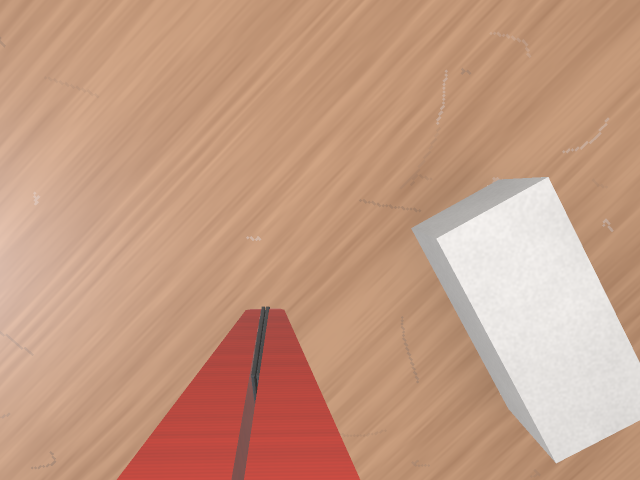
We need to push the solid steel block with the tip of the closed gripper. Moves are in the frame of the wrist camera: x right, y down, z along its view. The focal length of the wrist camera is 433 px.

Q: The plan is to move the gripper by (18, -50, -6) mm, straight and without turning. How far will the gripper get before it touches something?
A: All the way
